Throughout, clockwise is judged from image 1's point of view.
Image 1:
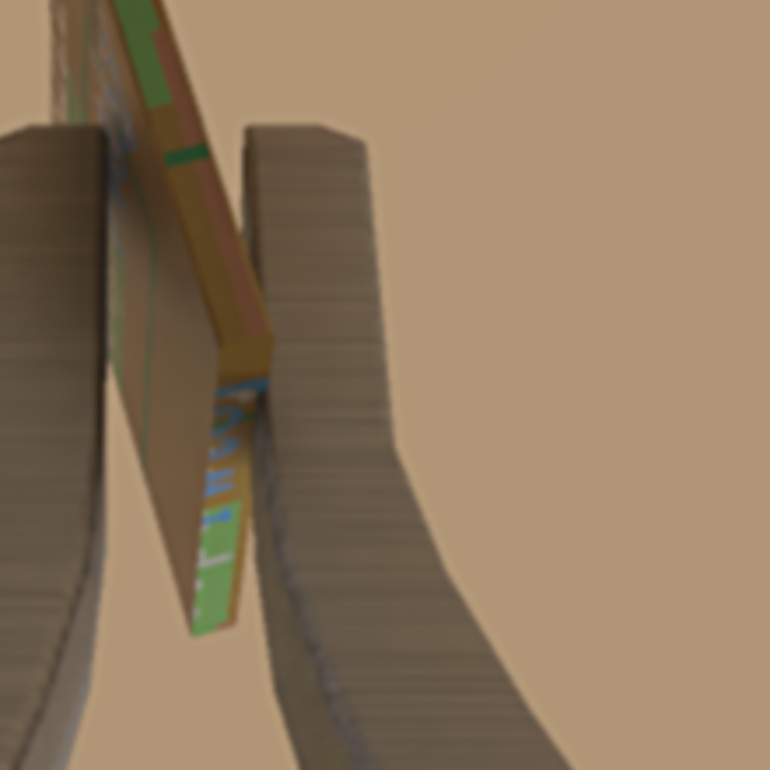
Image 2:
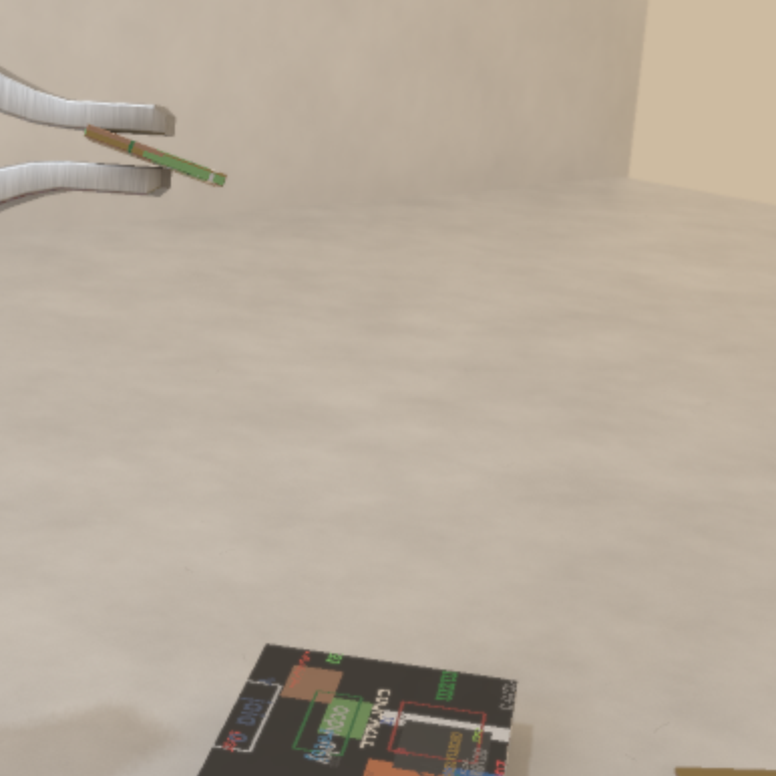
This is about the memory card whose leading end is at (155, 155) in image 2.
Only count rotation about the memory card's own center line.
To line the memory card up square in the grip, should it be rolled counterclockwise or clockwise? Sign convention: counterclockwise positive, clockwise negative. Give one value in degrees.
-15.9
